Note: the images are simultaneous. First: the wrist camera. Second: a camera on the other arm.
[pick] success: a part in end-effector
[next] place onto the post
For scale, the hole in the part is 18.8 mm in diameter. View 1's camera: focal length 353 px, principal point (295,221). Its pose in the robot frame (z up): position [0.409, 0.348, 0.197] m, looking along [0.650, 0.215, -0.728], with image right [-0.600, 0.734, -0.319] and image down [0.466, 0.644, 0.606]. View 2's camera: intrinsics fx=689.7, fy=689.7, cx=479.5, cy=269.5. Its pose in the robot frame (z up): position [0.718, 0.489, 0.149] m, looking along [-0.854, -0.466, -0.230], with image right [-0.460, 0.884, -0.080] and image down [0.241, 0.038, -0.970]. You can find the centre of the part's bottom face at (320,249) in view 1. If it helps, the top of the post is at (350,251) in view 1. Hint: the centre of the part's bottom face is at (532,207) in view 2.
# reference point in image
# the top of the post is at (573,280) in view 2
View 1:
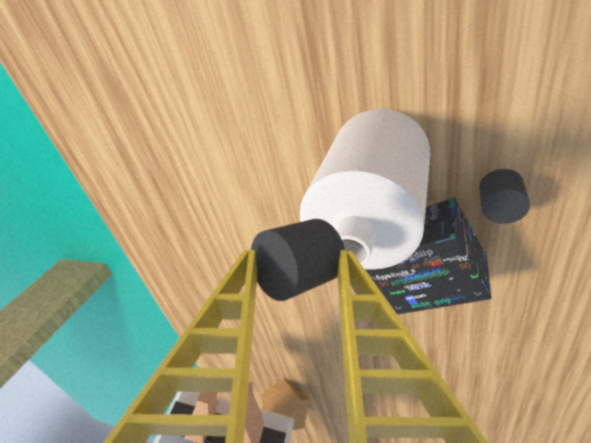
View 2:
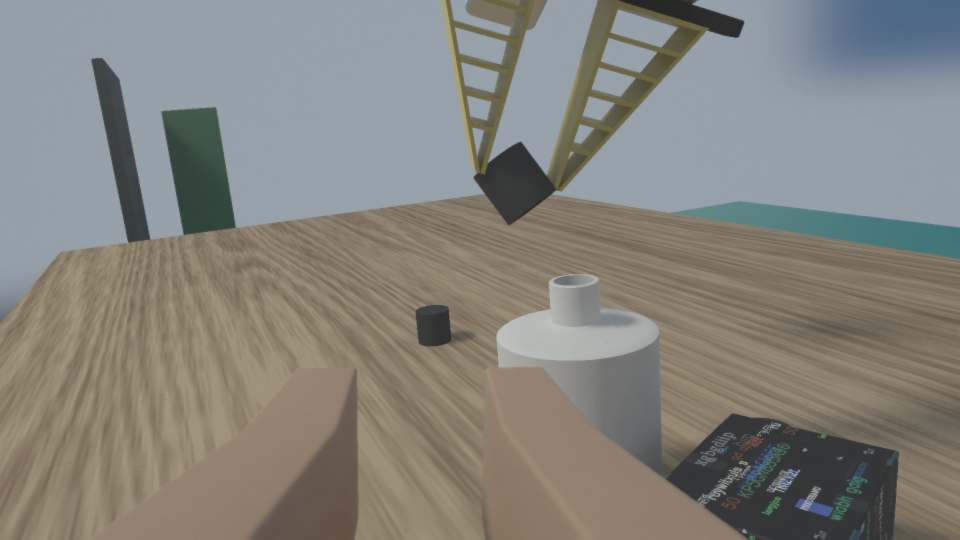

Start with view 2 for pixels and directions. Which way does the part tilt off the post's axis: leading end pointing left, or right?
right
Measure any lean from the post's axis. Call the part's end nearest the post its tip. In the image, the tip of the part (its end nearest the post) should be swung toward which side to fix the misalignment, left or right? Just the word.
left
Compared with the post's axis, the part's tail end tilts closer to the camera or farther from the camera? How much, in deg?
farther, 10°
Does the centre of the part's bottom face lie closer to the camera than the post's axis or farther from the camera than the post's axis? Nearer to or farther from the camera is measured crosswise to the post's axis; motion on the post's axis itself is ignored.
farther
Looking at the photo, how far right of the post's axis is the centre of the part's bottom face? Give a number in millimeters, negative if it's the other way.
-13.2
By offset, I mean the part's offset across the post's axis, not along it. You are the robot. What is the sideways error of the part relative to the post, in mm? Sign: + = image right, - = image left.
-13.2 mm
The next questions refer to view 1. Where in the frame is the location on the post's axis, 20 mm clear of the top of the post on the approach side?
(339,286)
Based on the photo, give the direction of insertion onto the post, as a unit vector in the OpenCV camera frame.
[0.32, -0.61, 0.73]
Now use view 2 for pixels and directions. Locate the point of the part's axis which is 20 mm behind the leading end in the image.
(500,164)
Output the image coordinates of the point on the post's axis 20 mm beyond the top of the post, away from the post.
(571,223)
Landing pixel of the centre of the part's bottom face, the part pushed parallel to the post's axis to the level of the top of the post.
(536,270)
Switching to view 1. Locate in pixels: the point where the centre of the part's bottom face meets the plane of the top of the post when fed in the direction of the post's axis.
(336,209)
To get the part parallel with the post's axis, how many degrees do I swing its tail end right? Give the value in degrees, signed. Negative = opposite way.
32
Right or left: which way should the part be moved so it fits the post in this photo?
right
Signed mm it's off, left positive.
10.7 mm
